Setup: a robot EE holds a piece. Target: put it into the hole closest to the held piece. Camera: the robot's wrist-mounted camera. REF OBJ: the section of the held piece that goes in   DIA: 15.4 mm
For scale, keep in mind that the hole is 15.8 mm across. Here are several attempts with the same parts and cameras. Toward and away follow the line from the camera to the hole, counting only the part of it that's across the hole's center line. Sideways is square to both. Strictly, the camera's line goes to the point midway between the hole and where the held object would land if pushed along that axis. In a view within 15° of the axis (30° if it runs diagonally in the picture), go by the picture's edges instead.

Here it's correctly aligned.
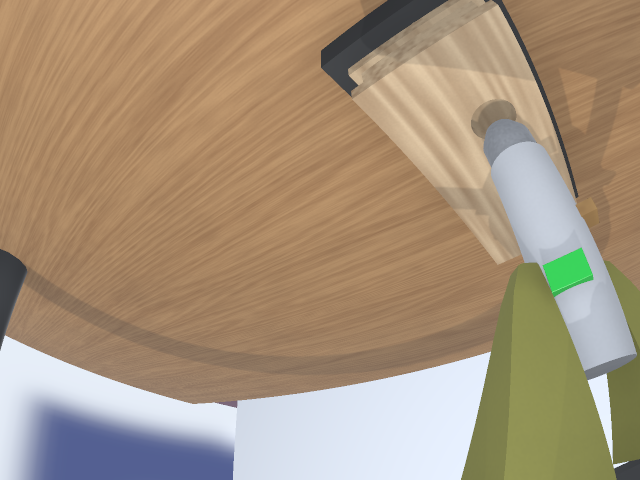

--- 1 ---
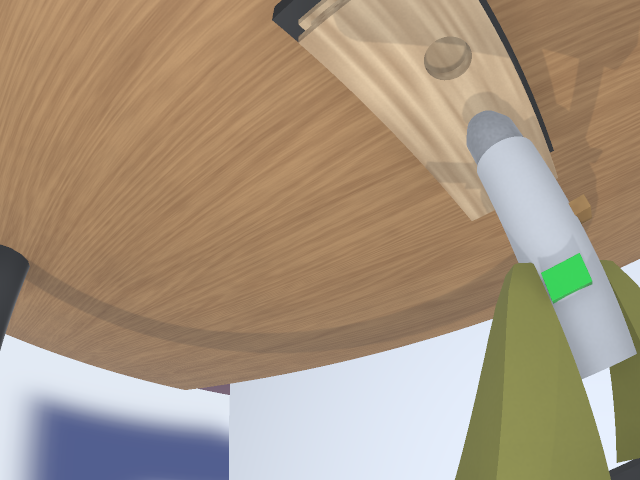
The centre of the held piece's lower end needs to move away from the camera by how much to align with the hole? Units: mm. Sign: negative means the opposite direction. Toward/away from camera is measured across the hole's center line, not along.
-12.1
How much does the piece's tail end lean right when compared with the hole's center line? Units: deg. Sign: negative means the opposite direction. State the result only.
3
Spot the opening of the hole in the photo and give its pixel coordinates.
(448, 59)
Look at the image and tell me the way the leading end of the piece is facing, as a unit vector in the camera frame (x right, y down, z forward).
[-0.13, -0.83, 0.54]

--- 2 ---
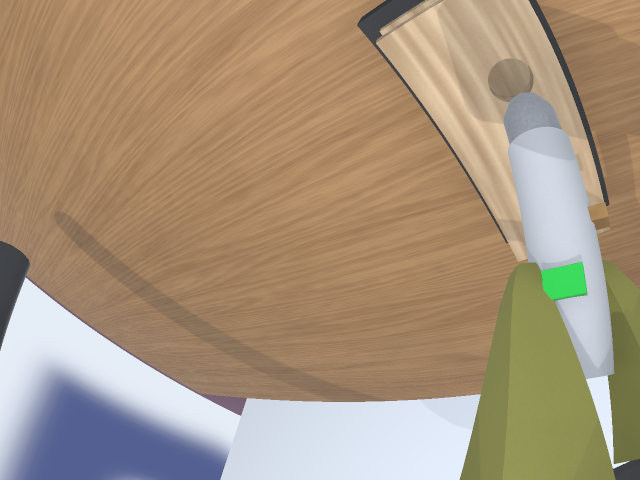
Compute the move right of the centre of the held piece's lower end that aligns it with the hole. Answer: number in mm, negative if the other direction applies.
-0.1
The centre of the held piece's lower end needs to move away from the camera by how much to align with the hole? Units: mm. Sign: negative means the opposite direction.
0.1
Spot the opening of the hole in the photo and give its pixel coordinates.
(511, 80)
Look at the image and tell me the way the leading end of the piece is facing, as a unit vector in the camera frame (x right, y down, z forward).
[0.06, -0.93, 0.37]

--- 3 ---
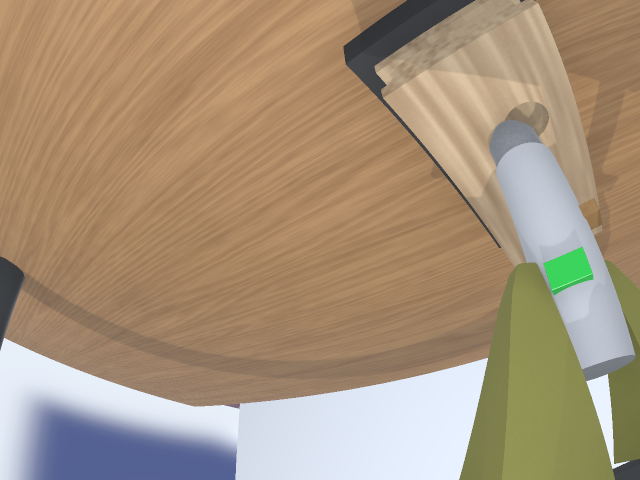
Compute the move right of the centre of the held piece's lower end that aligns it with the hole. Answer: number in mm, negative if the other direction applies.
6.8
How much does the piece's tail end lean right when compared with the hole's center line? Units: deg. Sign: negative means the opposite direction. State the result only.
-2
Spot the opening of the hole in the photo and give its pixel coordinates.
(526, 123)
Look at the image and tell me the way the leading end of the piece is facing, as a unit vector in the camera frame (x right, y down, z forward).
[0.04, -0.80, 0.59]

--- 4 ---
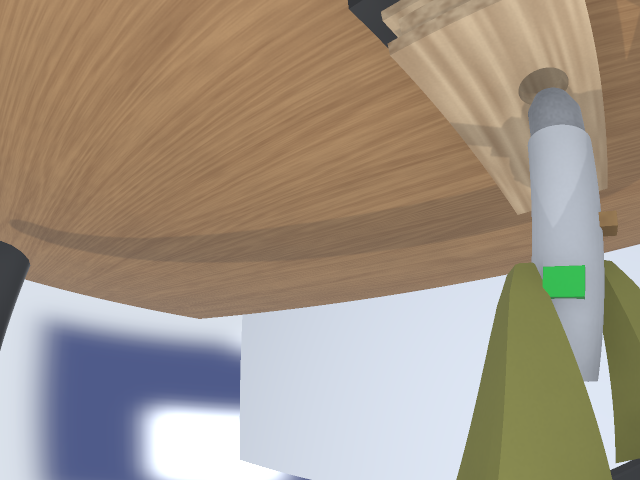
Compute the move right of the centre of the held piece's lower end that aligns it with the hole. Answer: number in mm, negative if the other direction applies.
-0.6
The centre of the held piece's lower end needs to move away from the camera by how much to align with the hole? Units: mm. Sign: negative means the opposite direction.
-2.2
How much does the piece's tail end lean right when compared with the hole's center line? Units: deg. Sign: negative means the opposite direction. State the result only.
-11
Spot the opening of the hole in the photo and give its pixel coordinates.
(543, 87)
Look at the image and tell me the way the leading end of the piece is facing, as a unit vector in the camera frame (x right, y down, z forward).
[0.18, -0.95, 0.26]
